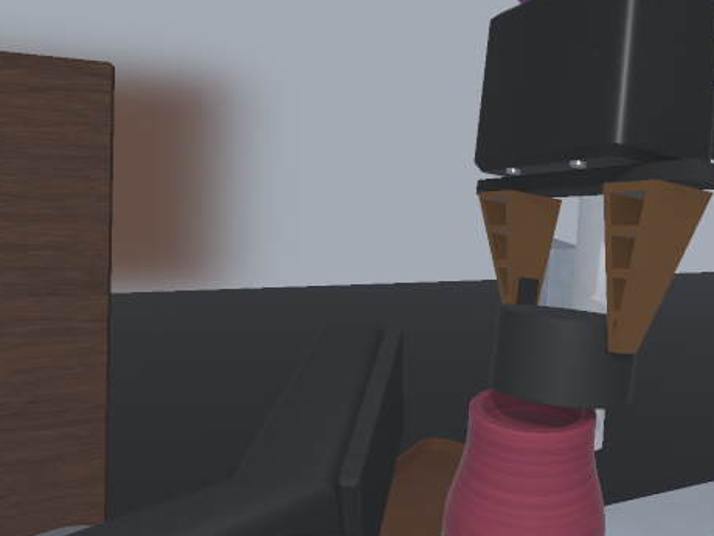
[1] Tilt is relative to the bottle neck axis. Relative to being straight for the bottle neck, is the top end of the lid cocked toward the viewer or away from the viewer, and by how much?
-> Away from the viewer, 10°

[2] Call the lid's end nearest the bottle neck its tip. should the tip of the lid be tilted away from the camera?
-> yes

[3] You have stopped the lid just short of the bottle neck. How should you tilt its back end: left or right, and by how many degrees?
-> Left, 2°

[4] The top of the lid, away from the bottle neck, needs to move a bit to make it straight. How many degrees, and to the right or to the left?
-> 2° to the left

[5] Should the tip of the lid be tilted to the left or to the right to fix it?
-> The tip should be tilted to the right.

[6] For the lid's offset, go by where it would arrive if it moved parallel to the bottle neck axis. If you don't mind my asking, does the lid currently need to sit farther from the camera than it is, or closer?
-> closer

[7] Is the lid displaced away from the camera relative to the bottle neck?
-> Yes

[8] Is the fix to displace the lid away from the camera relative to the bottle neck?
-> No

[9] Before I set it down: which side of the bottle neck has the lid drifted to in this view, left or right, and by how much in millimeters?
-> Right, 8 millimeters

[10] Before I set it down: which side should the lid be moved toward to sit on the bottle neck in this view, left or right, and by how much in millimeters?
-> Left, 8 millimeters
